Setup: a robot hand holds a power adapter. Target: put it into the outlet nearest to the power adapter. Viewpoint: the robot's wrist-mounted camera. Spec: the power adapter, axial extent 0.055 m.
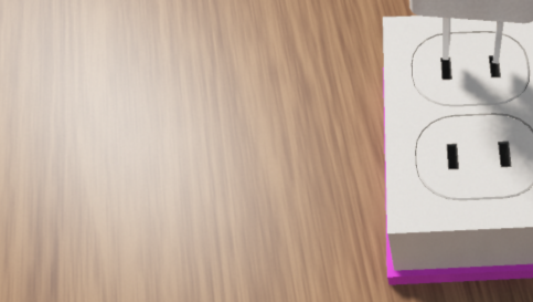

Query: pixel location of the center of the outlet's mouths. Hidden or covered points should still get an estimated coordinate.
(470, 67)
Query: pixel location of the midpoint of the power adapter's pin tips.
(471, 52)
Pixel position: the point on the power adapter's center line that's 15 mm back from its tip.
(474, 5)
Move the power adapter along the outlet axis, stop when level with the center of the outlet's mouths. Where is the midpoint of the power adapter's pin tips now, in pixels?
(470, 67)
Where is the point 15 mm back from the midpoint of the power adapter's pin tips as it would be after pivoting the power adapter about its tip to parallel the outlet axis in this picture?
(474, 5)
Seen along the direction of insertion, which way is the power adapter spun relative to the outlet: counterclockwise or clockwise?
It's spun clockwise.
